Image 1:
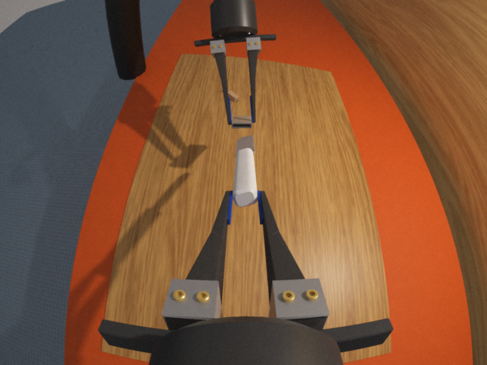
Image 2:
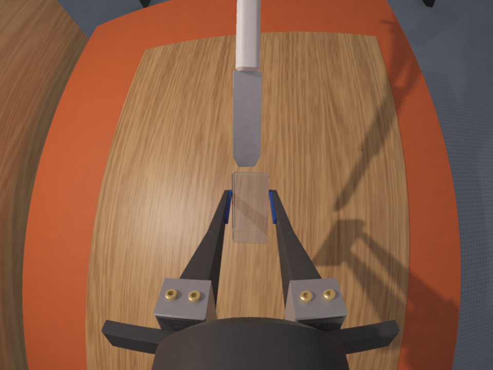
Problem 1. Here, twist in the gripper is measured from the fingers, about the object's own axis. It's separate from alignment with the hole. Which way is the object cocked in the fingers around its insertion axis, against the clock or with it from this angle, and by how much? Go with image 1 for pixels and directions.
Against the clock, 17°
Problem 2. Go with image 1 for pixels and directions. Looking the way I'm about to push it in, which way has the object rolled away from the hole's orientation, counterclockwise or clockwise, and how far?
Counterclockwise, 17°.
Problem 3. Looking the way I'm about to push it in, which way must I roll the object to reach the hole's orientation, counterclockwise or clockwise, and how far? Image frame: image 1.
Clockwise, 17°.
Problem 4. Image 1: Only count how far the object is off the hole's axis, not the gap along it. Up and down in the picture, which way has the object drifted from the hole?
Down
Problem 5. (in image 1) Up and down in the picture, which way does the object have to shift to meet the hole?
Up
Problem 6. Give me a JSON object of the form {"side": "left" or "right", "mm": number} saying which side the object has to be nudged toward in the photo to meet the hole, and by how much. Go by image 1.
{"side": "left", "mm": 4.1}
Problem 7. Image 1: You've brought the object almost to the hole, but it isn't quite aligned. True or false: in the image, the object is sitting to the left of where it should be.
False
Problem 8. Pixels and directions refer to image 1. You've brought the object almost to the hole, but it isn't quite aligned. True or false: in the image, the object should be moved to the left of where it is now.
True
